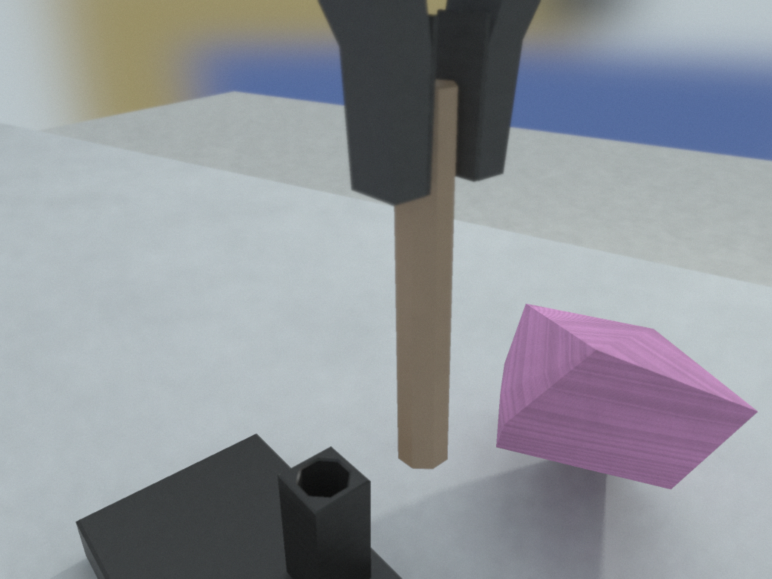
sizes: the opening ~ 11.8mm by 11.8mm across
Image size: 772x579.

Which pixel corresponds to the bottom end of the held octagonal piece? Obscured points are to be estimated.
(422, 453)

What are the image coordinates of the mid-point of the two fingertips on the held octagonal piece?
(430, 181)

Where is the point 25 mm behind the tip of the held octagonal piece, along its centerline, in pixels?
(423, 363)

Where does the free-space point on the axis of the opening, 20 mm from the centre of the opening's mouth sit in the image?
(320, 409)

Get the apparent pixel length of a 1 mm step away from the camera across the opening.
3.1

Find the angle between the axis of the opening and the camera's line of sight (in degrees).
46

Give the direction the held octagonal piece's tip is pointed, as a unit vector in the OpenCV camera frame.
[0.02, 0.91, 0.42]

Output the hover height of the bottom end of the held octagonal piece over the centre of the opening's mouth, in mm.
6.0

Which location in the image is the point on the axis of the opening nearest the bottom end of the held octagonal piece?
(322, 457)

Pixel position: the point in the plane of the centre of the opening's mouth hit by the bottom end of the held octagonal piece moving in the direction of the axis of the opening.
(421, 472)

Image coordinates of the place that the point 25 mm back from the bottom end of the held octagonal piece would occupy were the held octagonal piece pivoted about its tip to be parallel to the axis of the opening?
(426, 365)

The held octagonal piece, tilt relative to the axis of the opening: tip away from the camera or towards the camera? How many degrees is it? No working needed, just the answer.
2° towards

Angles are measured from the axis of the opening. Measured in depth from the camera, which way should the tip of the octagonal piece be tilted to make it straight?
Away from the camera

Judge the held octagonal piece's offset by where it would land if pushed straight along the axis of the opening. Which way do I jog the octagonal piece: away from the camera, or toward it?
toward

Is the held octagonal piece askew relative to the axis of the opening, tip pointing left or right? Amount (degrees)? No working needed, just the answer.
2° right

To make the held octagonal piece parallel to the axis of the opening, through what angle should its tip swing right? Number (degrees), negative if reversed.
-2
